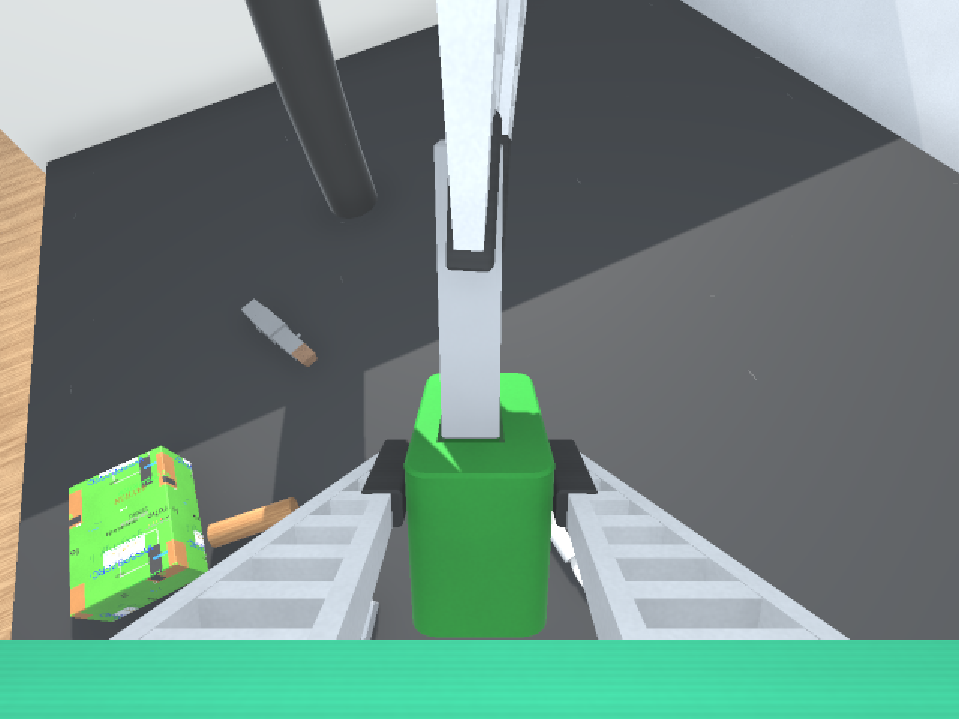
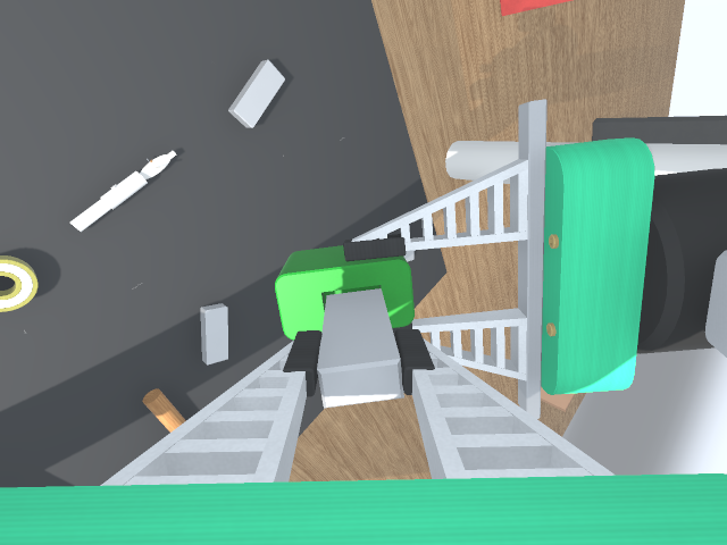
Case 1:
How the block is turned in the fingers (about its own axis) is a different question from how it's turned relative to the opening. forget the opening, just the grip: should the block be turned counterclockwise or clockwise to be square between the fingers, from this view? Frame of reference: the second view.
clockwise
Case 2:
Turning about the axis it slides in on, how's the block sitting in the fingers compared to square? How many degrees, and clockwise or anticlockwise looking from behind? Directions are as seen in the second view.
6.3 degrees anticlockwise
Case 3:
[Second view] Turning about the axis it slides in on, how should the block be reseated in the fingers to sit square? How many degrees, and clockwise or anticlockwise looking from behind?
6.3 degrees clockwise
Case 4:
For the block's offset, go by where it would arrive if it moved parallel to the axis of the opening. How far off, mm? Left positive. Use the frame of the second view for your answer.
-1.0 mm
